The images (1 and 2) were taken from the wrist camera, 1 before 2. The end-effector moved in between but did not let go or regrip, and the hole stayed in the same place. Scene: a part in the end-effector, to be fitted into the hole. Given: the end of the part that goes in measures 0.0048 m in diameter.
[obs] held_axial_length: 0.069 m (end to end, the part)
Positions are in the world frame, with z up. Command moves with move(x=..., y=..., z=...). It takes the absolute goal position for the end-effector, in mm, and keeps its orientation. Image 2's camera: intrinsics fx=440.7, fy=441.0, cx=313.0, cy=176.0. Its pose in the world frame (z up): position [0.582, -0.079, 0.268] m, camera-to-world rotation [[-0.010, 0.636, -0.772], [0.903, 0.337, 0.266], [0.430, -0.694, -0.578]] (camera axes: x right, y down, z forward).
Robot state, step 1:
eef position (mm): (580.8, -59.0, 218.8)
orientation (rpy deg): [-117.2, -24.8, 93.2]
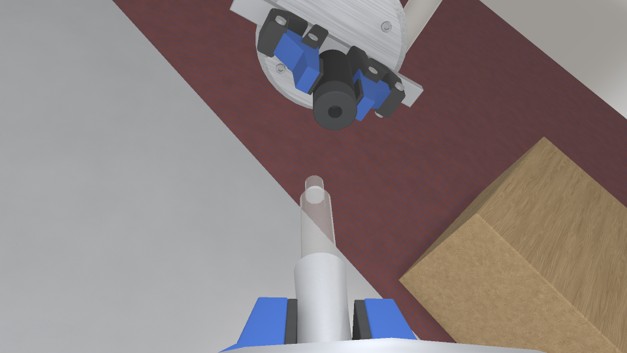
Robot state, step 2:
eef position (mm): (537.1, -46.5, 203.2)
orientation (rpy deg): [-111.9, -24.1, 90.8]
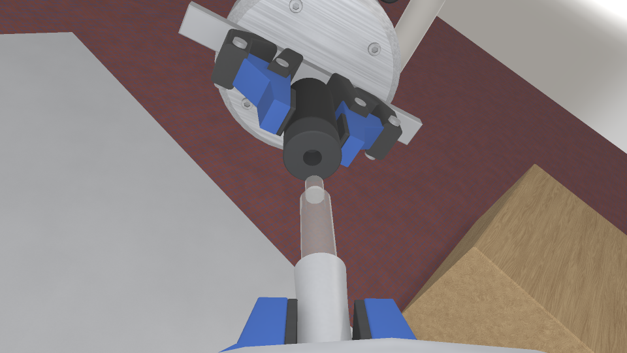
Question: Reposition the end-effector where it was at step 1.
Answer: move(x=580.8, y=-59.0, z=218.8)
